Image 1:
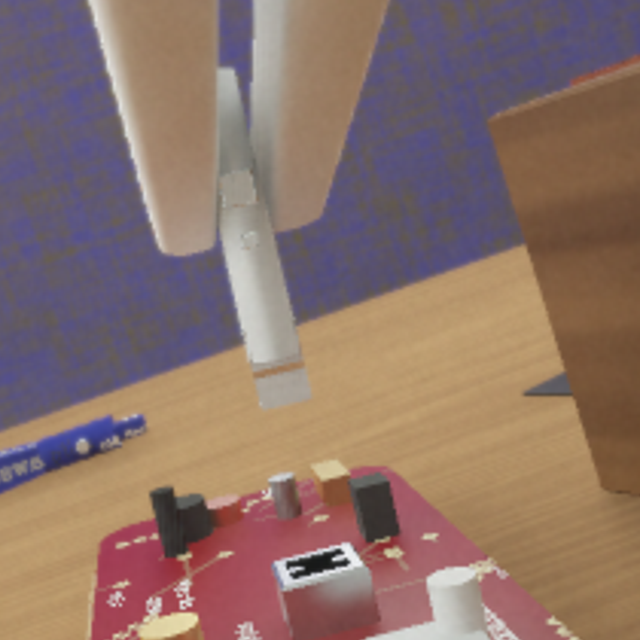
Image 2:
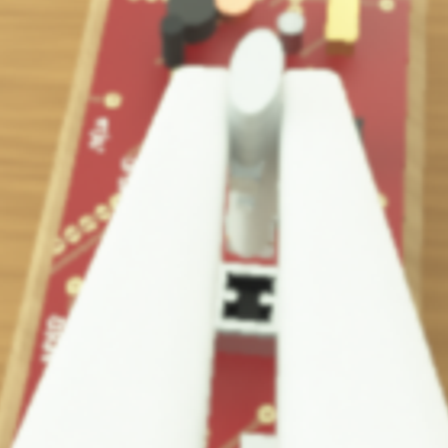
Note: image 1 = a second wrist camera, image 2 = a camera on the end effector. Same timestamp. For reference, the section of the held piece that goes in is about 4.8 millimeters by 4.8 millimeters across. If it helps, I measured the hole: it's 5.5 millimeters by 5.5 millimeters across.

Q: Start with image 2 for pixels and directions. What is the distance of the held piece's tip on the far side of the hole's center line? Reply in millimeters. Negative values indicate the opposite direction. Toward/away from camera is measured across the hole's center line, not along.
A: -0.7
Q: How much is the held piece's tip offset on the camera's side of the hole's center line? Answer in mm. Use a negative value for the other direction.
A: 0.7
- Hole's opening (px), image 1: [317, 563]
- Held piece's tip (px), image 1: [285, 400]
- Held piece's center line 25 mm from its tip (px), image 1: [224, 138]
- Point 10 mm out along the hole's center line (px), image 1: [294, 464]
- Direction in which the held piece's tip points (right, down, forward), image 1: [0.23, 0.96, 0.13]
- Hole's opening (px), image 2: [248, 297]
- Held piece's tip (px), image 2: [253, 235]
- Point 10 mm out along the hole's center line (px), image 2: [249, 256]
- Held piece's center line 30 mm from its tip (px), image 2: [255, 74]
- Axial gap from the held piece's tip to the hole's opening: 16.3 mm
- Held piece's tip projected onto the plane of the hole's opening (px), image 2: [252, 303]
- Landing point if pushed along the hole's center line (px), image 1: [323, 563]
